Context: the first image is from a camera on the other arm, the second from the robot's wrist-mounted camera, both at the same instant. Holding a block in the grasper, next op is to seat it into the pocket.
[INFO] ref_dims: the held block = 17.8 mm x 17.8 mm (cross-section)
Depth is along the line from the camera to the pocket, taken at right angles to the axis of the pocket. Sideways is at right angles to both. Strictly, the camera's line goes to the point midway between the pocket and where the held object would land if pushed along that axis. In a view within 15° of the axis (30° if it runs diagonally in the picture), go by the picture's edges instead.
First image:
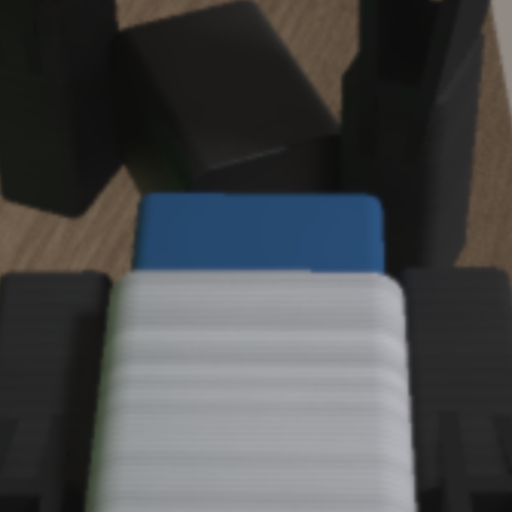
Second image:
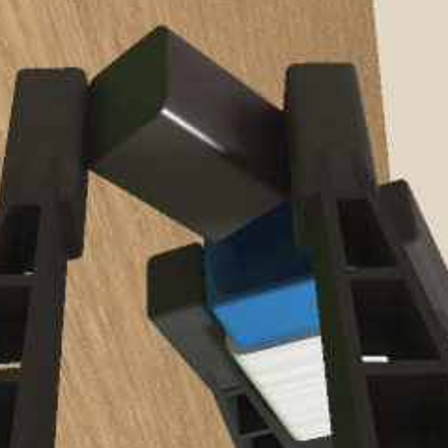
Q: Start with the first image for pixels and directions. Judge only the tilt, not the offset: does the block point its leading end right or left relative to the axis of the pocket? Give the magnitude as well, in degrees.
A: right, 22.3°

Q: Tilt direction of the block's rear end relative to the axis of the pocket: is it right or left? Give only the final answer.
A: left

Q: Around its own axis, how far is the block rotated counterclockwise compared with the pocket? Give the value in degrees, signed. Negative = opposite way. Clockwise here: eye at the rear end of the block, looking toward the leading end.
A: -1.1

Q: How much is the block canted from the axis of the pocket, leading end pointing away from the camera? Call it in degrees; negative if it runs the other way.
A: 0.1

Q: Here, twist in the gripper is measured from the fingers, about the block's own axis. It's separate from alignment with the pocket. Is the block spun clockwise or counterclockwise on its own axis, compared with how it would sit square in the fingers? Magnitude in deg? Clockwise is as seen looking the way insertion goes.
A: counterclockwise, 0.6°

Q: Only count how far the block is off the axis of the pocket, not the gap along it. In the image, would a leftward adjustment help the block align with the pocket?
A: Yes

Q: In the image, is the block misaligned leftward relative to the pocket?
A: No

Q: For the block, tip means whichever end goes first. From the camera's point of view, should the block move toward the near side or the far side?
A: Toward the near side.

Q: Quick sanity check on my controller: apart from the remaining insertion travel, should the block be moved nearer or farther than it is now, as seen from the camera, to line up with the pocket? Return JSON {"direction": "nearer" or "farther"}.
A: {"direction": "nearer"}
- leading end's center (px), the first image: (272, 222)
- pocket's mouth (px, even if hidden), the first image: (259, 283)
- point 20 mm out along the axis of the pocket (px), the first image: (263, 152)
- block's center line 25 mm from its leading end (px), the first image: (189, 83)
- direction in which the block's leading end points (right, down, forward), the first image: [0.35, 0.68, -0.64]
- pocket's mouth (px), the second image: (267, 234)
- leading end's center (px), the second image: (247, 176)
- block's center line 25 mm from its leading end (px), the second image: (125, 96)
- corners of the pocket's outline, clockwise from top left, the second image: (209, 204), (318, 172), (333, 267), (214, 299)
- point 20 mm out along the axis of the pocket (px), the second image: (221, 155)
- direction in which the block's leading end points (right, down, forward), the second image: [0.71, 0.46, 0.53]
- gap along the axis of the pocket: 0.0117 m
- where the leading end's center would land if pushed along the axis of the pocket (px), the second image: (273, 221)
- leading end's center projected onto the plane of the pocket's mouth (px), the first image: (271, 302)

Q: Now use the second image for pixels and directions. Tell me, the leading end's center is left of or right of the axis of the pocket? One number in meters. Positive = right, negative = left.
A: 0.0018

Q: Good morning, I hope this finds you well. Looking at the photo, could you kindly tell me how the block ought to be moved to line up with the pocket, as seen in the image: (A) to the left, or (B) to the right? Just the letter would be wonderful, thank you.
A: A
